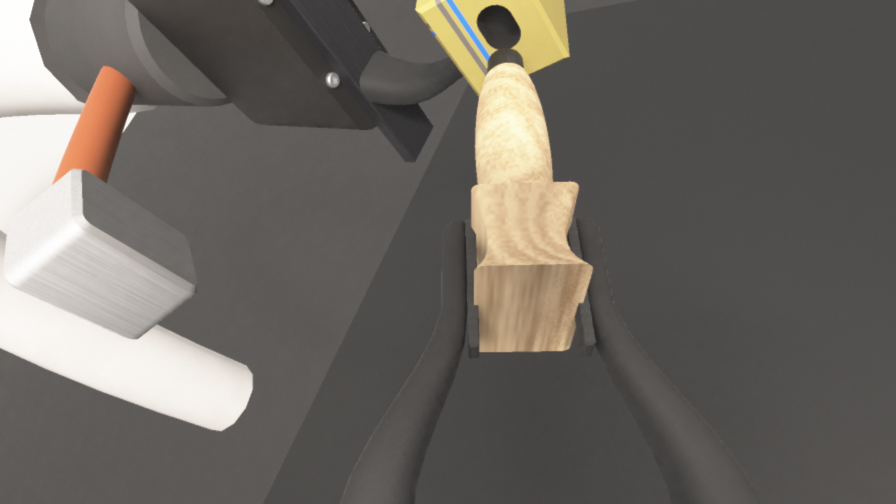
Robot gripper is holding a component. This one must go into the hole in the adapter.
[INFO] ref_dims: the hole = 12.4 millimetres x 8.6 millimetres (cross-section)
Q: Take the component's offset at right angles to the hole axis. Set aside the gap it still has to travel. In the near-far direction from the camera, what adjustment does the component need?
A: Move it nearer the camera.
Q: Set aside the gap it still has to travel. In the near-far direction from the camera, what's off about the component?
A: It's too far from the camera.
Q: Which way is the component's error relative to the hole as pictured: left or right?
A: Right
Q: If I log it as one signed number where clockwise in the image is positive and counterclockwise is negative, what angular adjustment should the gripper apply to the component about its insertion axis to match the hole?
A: -31°
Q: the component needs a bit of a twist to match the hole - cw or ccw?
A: ccw
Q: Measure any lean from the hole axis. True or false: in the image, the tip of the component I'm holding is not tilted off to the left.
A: False
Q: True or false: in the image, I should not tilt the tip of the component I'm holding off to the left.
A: True
